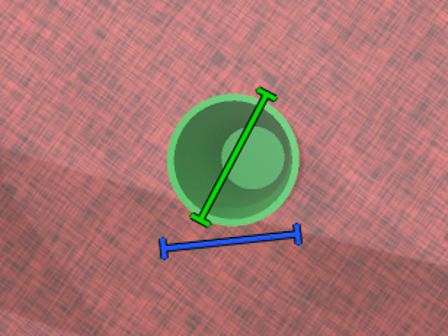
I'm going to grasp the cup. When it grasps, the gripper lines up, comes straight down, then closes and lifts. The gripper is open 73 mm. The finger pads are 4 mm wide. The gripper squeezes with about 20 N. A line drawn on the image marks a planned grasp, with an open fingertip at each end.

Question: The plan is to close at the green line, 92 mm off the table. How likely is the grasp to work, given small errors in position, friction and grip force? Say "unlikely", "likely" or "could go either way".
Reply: likely
